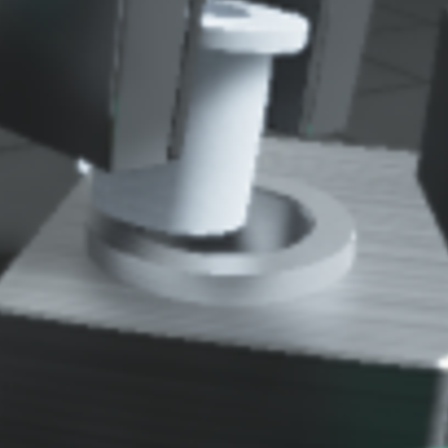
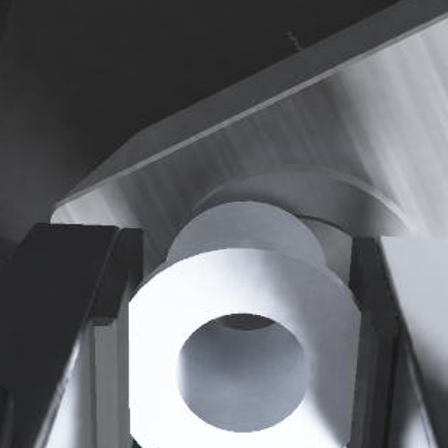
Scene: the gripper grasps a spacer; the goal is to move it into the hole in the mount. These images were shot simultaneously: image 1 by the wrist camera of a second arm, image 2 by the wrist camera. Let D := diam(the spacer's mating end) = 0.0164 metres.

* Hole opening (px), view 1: x=220, y=216
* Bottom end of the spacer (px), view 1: x=167, y=205
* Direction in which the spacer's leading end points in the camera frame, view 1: [-0.13, 0.96, 0.24]
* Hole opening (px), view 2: x=293, y=310
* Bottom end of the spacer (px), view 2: x=246, y=279
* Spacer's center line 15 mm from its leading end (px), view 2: x=243, y=343
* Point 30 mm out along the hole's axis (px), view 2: x=255, y=446
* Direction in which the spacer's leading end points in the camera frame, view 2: [0.02, -0.43, 0.90]
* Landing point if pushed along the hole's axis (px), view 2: x=248, y=274
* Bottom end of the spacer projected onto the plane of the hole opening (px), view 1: x=166, y=219

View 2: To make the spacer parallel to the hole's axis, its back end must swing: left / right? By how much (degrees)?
8° left

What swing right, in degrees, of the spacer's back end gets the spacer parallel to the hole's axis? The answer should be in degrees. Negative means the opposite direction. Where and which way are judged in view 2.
-8

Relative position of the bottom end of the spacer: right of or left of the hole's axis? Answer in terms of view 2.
Left

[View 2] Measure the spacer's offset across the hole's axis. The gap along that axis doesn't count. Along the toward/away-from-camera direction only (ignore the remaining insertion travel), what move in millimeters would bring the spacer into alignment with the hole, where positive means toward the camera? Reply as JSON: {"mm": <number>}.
{"mm": -2.0}

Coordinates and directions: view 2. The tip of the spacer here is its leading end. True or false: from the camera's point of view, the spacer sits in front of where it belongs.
True

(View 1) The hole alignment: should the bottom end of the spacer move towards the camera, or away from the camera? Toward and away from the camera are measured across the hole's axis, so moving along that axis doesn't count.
Away

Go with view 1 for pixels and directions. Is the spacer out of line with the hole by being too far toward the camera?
Yes
